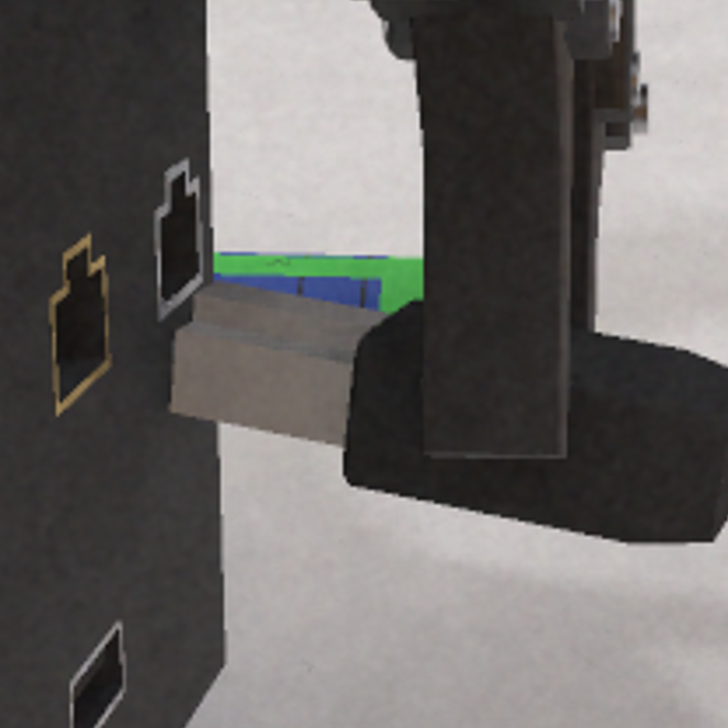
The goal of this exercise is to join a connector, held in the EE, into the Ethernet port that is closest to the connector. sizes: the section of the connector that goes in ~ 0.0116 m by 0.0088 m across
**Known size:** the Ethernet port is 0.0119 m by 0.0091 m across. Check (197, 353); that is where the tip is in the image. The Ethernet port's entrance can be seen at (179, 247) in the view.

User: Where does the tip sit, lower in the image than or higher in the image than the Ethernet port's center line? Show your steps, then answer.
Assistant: Tip at (197, 353), Ethernet port at (179, 247)
Gap along the axis ≈ 1.2 mm
Pushed straight in, it lands at (182, 352)
Its miss has a component of 105.0 px toward the bottom of the picture
Scale that way ≈ 12.73 px/mm
Offset = 105.0 / 12.73 = 8.2 mm
=> lower
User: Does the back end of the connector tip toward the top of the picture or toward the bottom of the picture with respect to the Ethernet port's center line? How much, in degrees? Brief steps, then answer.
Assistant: Tip at (197, 353)
30 mm back along its center line: (562, 425)
If it were straight, that would be at (574, 367)
The difference has a component of 57.4 px toward the bottom of the picture
At about 13.0 px/mm, that's 57.4 / 13.0 = 4.4 mm
Its back end leans asin(4.4 / 30) = 8° that way, so its tip points toward the top of the picture
=> down, 8°
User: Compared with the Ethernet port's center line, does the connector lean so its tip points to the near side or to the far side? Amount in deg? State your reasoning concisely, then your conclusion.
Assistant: If it were straight, the connector would be seen about 76° from end-on
It's seen about 71° from end-on
Its back end leans 76 - 71 = 5° to the near side, so its tip points to the far side
=> far side, 5°
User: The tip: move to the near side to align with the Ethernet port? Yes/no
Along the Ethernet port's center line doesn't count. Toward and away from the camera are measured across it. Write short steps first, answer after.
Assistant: Tip at (197, 353), Ethernet port at (179, 247)
Gap along the axis ≈ 1.2 mm
Pushed straight in, it lands at (182, 352)
Its miss has a component of 6.2 px to the far side
Scale that way ≈ 3.13 px/mm
Offset = 6.2 / 3.13 = 2.0 mm
=> yes
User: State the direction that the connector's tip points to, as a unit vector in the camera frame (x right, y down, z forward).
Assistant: [-0.95, -0.20, 0.24]
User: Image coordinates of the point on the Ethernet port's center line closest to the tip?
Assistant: (194, 248)
